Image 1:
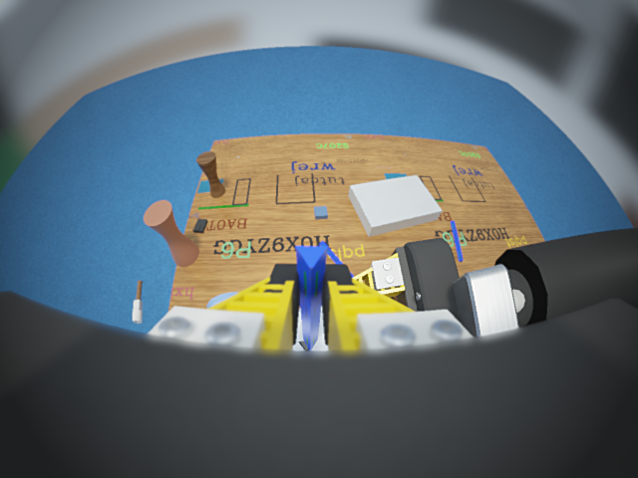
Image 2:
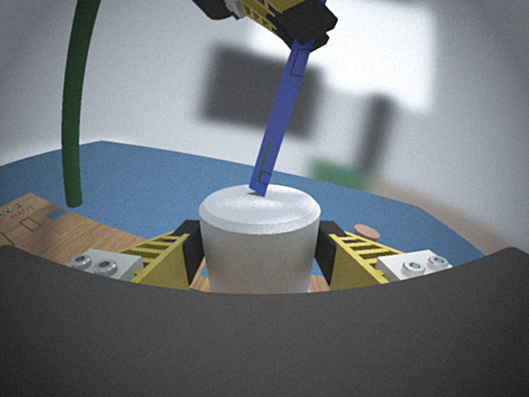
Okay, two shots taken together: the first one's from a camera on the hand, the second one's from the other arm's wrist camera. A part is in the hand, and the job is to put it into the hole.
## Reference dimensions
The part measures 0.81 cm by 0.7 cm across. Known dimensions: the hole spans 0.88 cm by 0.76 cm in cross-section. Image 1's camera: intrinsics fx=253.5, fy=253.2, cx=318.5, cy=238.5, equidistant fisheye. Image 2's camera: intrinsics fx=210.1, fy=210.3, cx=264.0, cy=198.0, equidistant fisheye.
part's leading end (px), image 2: (260, 191)
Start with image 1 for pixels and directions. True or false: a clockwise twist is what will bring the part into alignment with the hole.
False
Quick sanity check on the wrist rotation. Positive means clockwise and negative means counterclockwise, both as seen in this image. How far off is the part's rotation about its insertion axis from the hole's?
7°
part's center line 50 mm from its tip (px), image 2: (299, 64)
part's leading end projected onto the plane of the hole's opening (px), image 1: (310, 343)
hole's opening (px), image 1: (306, 345)
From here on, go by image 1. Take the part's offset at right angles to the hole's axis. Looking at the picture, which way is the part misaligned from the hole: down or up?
Up
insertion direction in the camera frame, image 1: [-0.06, 0.39, 0.92]
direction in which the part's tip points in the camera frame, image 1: [-0.03, 0.62, 0.78]
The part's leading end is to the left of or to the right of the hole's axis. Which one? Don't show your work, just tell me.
right
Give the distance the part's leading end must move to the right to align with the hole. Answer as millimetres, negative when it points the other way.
-2.1
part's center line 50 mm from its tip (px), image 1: (310, 308)
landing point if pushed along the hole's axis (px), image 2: (260, 195)
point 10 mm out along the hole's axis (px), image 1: (306, 345)
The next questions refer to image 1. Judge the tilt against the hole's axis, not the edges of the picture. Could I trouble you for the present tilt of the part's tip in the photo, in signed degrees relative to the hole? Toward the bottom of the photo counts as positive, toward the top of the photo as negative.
+16°
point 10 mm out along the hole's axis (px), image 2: (258, 168)
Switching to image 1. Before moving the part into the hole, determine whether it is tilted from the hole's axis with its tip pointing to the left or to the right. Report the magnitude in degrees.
right, 1°
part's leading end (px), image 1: (310, 343)
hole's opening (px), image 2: (257, 193)
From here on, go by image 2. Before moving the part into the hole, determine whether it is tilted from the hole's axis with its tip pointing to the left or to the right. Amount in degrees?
left, 16°
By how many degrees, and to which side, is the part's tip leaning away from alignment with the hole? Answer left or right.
16 degrees, left
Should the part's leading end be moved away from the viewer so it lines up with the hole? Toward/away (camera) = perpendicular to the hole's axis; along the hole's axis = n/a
yes
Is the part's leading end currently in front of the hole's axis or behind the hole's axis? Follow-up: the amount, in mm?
in front, 2.2 mm
